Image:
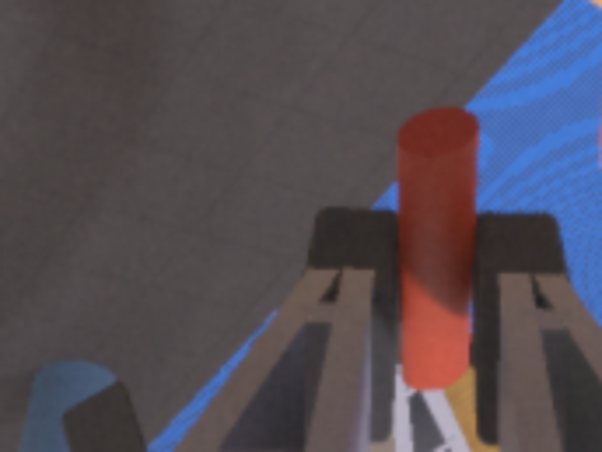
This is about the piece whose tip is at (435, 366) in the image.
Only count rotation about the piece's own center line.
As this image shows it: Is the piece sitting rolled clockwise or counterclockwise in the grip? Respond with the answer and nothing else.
counterclockwise
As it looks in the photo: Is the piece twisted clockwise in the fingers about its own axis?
no
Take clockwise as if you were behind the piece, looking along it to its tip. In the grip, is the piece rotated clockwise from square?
no
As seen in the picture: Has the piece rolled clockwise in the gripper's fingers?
no
